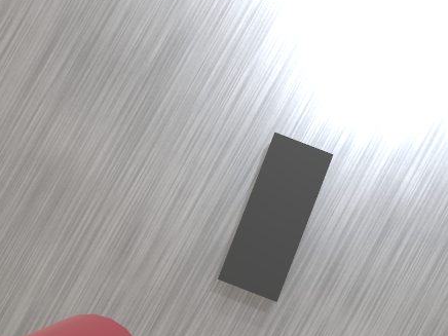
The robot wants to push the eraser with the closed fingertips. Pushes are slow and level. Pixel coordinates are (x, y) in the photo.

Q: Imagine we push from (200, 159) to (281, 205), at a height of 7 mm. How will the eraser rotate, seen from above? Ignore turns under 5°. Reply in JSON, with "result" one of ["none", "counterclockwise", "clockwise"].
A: {"result": "clockwise"}
